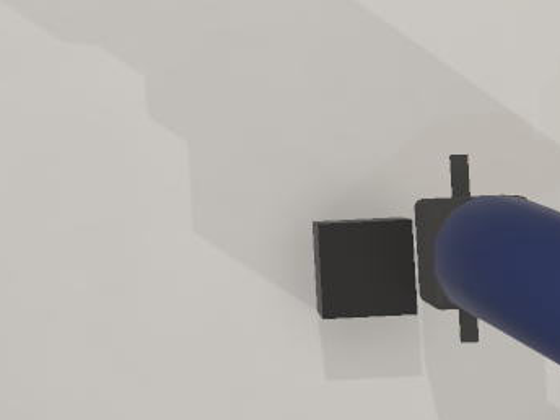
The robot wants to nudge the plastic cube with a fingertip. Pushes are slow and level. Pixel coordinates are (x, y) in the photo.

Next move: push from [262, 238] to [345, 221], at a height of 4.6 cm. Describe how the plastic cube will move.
It slides, and turns clockwise by about 25° (seen from above).
